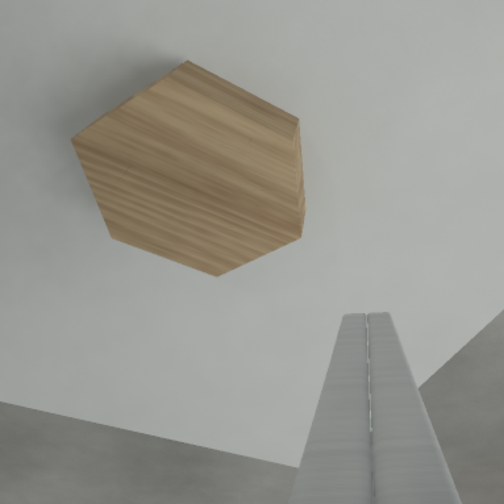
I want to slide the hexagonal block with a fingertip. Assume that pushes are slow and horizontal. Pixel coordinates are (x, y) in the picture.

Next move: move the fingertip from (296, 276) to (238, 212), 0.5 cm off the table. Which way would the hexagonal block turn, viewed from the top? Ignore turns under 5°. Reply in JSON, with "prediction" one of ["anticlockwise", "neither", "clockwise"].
{"prediction": "neither"}
